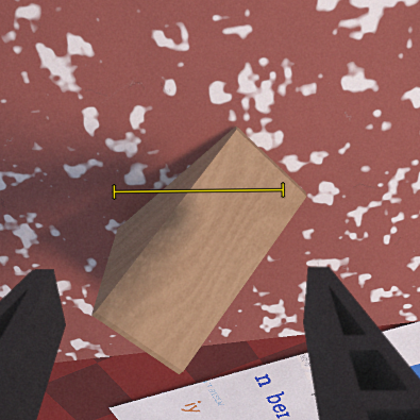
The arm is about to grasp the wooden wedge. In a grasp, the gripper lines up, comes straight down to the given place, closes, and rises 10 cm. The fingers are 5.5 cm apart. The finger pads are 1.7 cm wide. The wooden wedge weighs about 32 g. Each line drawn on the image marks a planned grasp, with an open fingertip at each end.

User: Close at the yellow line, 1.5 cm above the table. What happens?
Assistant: It slips out of the fingers as they lift.
